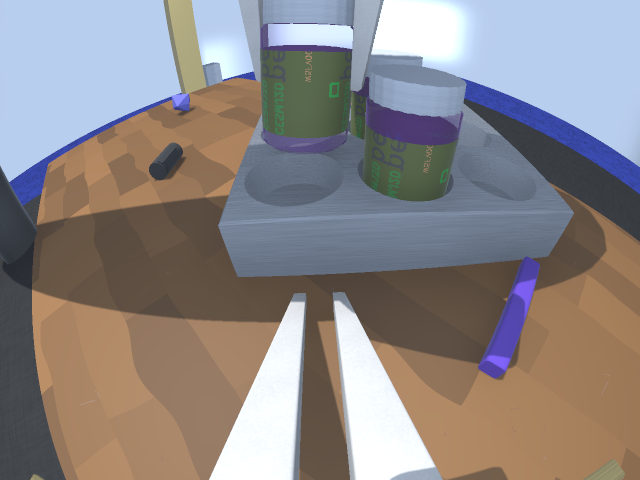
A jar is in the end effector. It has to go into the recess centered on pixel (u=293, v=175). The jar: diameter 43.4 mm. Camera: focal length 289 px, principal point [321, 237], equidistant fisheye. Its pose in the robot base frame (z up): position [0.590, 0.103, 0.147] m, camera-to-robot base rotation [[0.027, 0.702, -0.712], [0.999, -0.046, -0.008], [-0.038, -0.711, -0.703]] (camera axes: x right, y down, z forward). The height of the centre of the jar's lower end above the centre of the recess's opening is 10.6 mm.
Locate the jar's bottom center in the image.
[305, 138]

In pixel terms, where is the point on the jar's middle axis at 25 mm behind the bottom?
[306, 92]

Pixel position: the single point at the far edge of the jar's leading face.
[303, 125]

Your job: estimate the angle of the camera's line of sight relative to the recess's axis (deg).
58

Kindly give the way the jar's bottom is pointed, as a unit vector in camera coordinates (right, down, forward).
[-0.05, 0.75, 0.66]

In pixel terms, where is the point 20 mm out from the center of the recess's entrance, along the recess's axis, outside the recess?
[289, 138]

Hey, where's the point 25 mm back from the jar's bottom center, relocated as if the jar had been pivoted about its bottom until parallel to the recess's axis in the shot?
[301, 92]

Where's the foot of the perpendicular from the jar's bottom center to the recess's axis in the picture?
[291, 156]

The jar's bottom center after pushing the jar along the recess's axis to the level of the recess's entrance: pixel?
[306, 156]

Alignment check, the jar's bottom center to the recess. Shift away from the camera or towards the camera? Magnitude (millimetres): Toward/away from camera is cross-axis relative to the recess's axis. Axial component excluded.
18.5 mm towards

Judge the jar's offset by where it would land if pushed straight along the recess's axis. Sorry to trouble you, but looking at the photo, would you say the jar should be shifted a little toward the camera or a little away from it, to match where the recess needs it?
toward

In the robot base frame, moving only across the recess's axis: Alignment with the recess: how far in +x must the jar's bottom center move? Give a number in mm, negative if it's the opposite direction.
+19.1

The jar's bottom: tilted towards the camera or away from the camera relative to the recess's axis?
Towards

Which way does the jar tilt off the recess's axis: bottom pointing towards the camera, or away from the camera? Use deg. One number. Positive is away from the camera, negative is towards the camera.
-2

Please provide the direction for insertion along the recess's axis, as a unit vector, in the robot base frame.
[0.00, 0.00, -1.00]

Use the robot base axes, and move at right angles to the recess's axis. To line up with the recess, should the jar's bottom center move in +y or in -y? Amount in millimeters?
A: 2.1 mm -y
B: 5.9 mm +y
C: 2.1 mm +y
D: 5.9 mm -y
D

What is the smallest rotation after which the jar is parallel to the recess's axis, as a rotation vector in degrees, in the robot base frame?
[5, 3, 0]

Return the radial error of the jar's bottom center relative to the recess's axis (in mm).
19.9
